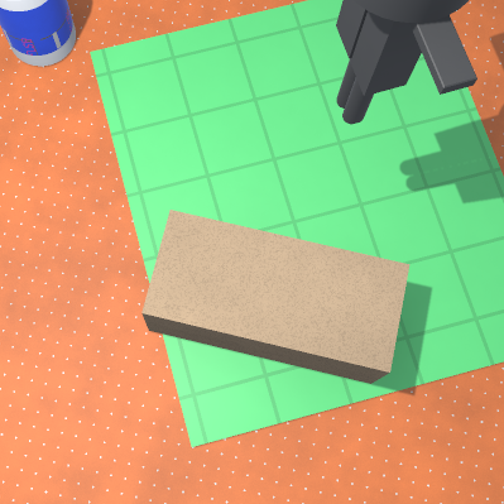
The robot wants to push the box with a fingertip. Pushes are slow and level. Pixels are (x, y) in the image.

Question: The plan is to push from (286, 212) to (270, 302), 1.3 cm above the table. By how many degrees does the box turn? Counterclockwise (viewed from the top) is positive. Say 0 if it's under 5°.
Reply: 0
